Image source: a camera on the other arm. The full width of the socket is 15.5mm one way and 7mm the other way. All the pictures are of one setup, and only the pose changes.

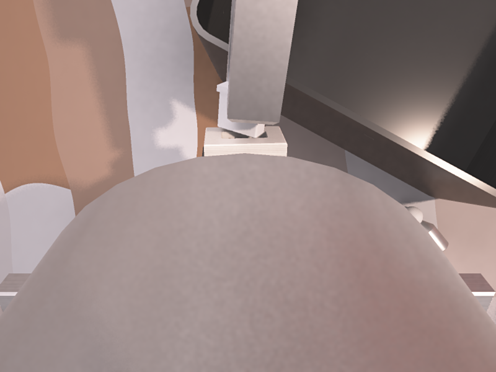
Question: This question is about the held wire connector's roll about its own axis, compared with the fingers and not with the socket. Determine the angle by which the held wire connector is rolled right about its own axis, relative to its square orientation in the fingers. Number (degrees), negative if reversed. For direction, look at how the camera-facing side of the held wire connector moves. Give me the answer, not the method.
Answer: -31.6

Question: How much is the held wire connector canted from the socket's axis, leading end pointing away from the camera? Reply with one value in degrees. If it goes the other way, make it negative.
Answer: 4.3

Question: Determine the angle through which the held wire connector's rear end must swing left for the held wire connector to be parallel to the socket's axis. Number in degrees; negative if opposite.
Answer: 5.5

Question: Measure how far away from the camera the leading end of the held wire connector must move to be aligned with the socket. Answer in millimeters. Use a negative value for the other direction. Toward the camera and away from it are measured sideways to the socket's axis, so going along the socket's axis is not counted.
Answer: -2.1

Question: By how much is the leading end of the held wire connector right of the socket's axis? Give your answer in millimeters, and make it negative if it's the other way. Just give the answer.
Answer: -1.2

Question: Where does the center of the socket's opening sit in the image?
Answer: (244, 134)

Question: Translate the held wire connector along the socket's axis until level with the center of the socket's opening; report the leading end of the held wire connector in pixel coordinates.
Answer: (240, 132)

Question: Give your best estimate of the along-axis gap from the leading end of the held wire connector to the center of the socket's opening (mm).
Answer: 1.1 mm

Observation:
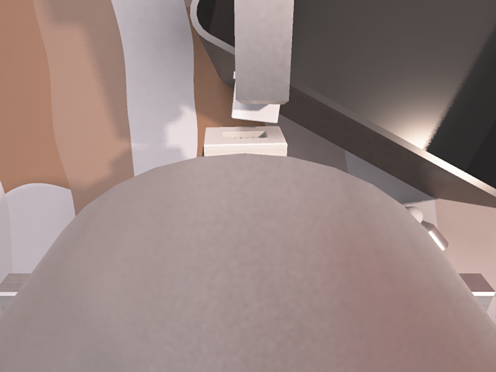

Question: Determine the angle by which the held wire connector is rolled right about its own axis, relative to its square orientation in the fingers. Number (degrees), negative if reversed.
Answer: 5.8

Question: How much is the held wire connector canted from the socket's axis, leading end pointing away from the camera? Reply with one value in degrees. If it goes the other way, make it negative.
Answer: -8.3

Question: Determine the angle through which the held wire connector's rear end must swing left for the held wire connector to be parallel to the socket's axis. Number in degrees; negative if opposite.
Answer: 6.8

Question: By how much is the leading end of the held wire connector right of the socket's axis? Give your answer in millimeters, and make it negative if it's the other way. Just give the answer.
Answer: 3.3

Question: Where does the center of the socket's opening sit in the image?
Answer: (244, 134)

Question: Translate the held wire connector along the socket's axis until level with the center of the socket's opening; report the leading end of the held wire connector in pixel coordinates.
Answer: (253, 134)

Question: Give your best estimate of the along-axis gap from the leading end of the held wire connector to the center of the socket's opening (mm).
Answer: 5.3 mm

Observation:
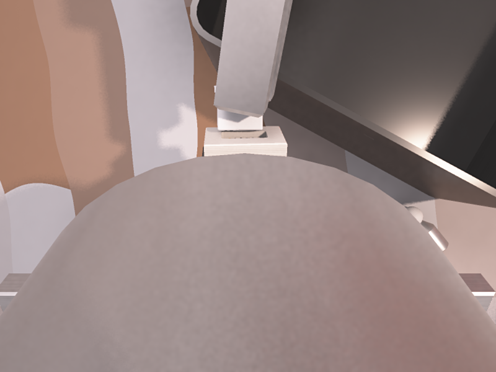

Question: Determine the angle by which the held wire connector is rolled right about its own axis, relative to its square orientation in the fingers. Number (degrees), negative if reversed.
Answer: 11.3

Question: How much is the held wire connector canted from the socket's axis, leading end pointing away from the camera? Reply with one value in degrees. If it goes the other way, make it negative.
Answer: -21.0

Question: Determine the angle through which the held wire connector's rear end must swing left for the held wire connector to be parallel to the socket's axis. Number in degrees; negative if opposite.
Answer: -0.3

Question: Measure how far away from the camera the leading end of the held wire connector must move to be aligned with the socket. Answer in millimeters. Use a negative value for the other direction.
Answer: -0.9

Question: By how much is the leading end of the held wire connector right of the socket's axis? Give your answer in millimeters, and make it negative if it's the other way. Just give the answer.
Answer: -1.4

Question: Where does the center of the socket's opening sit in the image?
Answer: (244, 134)

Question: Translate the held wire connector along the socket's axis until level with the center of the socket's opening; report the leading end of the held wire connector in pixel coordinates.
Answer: (240, 133)

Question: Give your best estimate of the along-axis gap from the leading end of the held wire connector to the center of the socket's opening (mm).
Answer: 1.2 mm

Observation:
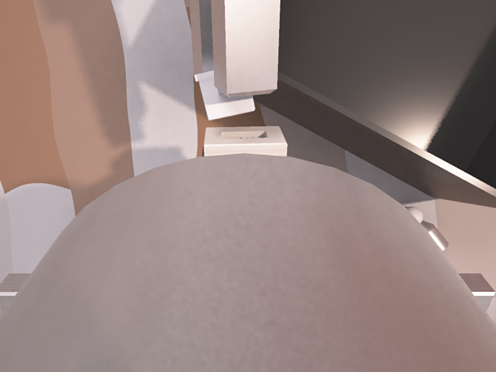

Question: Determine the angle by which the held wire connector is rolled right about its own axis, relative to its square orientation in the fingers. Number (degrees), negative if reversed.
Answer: -23.3

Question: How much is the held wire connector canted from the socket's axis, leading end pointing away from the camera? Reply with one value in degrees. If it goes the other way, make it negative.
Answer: -10.5

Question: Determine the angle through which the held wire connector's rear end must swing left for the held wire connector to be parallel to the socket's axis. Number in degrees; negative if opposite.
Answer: -12.1

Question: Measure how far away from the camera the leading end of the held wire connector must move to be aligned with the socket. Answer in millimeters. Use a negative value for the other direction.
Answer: 3.8

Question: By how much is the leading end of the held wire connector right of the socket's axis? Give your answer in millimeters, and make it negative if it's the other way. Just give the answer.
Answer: -3.9

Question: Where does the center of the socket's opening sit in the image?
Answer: (244, 134)

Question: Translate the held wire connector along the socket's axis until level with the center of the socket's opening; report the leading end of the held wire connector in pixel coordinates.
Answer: (232, 138)

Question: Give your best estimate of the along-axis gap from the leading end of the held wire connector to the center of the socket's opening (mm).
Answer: 8.1 mm
